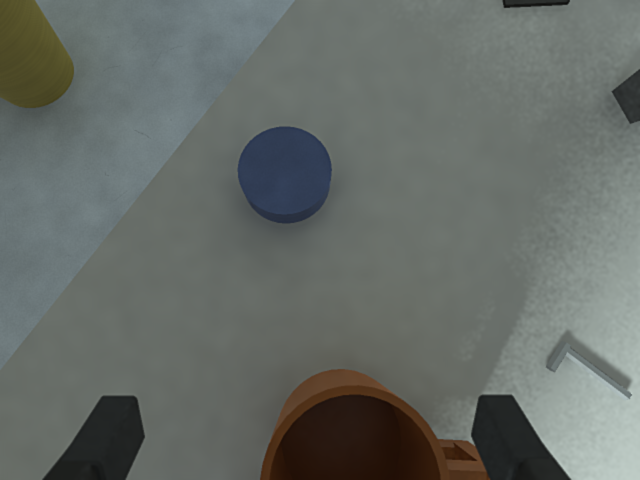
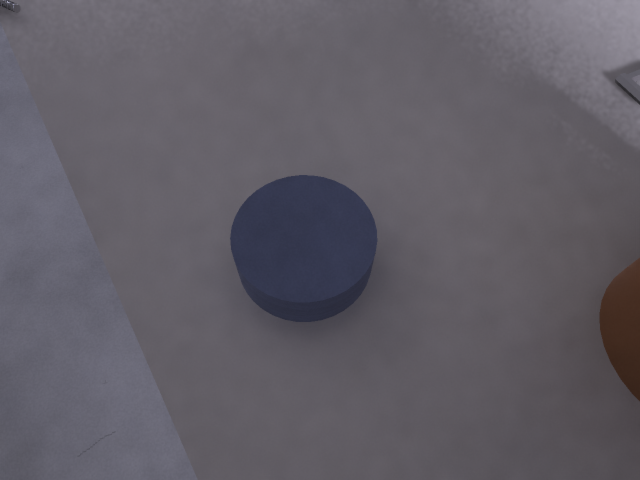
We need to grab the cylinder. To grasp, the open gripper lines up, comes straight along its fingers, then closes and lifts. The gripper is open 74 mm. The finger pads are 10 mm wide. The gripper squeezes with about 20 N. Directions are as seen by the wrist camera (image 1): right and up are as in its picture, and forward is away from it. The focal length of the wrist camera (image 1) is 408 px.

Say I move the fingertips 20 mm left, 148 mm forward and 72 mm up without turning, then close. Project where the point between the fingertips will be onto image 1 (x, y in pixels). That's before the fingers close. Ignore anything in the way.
(282, 184)

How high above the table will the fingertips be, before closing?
22 mm

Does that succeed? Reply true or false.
false

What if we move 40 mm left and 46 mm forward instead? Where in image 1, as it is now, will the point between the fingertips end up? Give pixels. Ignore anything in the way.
(193, 357)

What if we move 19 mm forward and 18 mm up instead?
(311, 320)

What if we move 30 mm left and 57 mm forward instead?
(230, 348)
